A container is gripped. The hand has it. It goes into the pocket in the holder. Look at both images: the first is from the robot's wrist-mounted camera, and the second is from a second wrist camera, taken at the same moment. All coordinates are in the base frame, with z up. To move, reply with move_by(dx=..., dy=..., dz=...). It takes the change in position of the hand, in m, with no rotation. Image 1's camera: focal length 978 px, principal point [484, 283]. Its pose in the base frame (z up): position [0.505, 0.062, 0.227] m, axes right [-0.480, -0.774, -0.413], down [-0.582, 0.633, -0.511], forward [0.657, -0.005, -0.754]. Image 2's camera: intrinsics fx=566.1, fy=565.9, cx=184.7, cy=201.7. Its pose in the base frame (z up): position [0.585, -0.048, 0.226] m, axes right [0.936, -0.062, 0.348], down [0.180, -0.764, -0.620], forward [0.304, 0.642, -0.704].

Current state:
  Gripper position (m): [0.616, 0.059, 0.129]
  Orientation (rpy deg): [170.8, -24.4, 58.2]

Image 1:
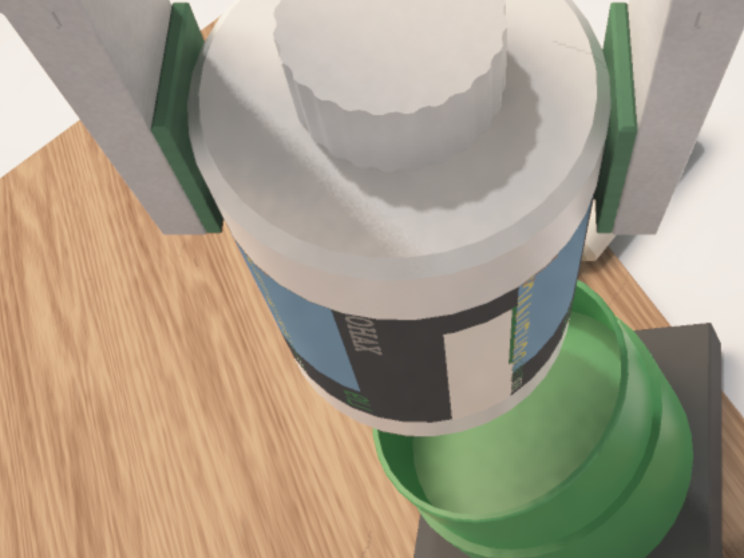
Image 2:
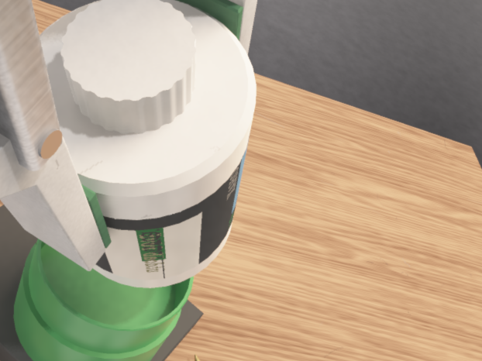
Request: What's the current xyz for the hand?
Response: [0.616, 0.059, 0.129]
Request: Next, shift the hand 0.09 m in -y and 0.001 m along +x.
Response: move_by(dx=0.001, dy=-0.090, dz=0.000)
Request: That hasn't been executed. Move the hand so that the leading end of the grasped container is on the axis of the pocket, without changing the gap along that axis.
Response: move_by(dx=-0.002, dy=0.002, dz=0.000)
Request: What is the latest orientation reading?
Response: [170.8, -24.4, 58.2]
